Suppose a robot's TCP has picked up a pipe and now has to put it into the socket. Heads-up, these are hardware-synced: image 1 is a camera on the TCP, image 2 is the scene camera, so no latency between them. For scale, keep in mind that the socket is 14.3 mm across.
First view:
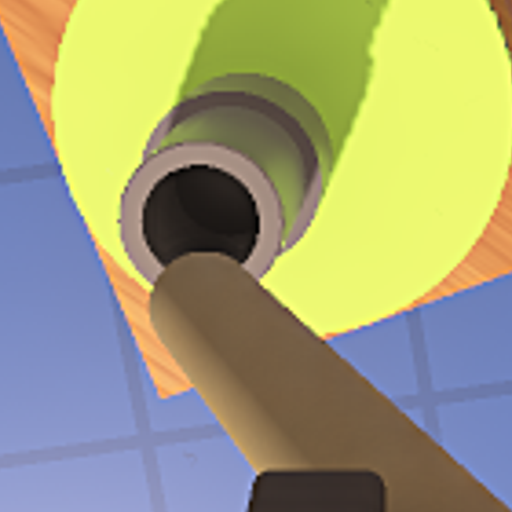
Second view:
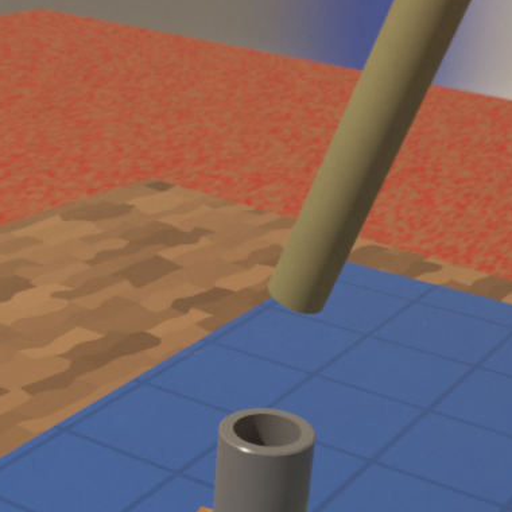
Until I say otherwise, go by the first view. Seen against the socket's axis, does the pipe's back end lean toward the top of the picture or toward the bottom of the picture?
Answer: Up
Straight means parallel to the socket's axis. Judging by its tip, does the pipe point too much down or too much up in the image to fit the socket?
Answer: down
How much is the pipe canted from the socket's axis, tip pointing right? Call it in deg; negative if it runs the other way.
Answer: -18
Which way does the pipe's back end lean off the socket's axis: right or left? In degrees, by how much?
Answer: 18 degrees right
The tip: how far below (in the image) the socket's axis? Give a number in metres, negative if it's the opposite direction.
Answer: 0.0017
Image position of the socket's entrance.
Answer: [200, 222]
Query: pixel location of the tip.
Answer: [203, 305]
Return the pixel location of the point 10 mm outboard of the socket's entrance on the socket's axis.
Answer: [187, 241]
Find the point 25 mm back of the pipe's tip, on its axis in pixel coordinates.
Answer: [246, 353]
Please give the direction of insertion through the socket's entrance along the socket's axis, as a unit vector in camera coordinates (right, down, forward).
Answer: [0.00, -0.20, 0.98]
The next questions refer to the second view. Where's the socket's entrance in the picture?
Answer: [267, 429]
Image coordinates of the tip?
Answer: [295, 295]
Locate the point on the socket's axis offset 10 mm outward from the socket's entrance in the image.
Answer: [271, 386]
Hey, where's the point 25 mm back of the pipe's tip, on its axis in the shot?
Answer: [347, 184]
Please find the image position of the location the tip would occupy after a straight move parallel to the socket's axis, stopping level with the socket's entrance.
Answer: [282, 441]
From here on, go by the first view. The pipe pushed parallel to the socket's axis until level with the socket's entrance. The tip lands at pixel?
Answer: [244, 236]
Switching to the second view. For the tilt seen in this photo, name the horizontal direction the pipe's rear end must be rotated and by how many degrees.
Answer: Left, 17°
